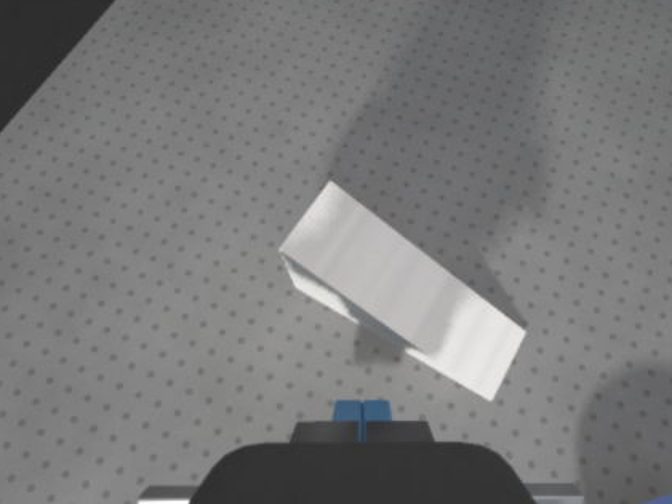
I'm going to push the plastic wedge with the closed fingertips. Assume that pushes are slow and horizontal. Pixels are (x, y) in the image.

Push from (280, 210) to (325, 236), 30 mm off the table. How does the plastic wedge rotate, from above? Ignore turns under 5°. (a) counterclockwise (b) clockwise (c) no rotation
c

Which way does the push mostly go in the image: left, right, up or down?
right
